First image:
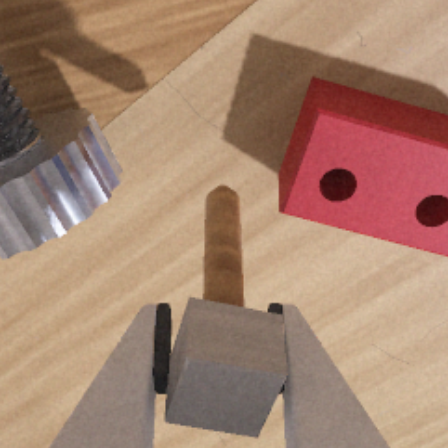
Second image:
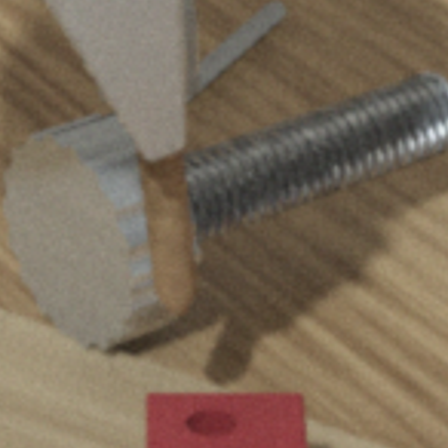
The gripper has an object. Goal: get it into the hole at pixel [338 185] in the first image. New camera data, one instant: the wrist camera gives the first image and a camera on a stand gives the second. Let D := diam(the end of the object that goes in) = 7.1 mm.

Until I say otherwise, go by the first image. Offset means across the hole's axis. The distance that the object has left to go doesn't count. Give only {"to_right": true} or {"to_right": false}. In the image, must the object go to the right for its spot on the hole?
{"to_right": true}

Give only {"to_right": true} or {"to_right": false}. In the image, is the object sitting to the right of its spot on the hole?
{"to_right": false}

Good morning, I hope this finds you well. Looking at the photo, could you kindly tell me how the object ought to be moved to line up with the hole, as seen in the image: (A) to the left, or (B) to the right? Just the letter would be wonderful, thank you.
B

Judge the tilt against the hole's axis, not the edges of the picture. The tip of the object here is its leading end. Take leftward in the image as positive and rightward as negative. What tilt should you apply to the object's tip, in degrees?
-3°

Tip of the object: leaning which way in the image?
Left

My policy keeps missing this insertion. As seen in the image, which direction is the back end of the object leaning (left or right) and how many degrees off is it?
Right, 3 degrees

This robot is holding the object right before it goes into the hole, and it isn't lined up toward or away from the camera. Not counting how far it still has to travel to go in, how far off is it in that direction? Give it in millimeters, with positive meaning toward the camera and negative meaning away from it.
+3.4 mm

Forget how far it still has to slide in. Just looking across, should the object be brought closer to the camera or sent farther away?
farther away

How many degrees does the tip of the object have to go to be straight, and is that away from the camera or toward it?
7°, away from the camera

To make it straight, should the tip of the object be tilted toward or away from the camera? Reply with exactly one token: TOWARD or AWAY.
AWAY

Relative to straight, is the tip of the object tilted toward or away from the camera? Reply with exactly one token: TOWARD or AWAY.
TOWARD
